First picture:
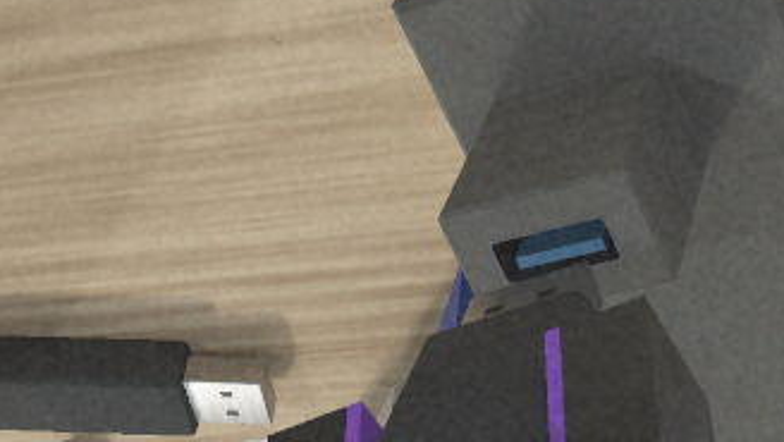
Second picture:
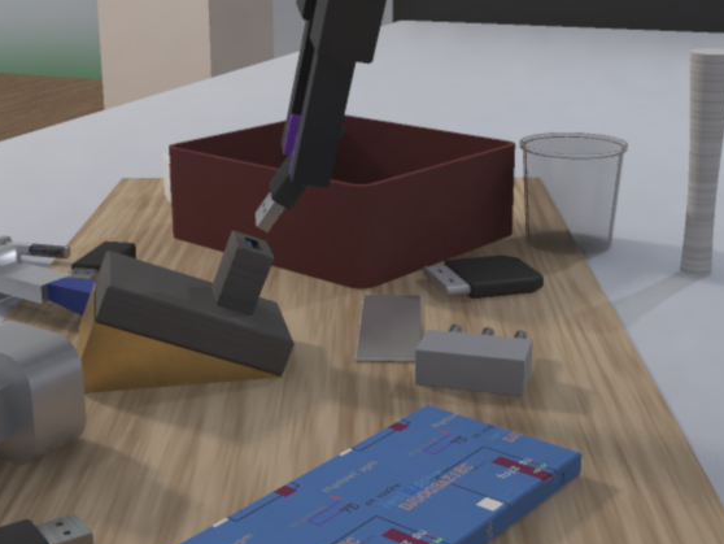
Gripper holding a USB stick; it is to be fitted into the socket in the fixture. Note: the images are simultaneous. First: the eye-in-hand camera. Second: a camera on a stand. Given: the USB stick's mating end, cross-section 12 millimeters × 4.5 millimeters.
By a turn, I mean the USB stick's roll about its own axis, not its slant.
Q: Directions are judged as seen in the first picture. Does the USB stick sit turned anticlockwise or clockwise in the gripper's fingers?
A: clockwise
